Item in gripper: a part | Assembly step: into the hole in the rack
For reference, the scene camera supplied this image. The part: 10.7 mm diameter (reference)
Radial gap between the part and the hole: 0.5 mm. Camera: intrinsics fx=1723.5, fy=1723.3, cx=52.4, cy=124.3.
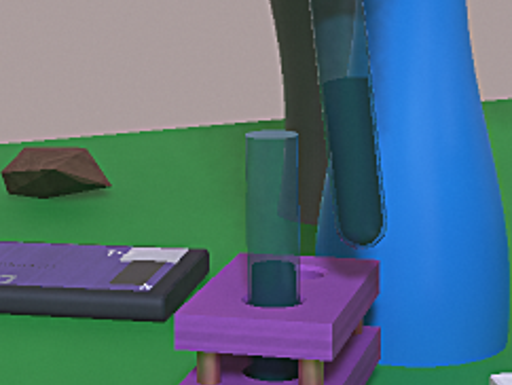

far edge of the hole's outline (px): x=298, y=265
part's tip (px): x=363, y=247
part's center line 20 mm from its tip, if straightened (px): x=363, y=153
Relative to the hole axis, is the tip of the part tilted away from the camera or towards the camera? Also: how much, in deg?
2 deg away
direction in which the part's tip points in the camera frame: [0.14, 0.98, 0.17]
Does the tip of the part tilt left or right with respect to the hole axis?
right
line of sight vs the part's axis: 75 deg
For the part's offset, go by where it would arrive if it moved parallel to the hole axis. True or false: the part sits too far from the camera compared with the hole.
False
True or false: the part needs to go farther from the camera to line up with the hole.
True
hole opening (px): x=298, y=272
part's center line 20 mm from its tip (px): x=353, y=154
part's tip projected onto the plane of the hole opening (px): x=364, y=291
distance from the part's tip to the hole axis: 21 mm
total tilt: 6 deg
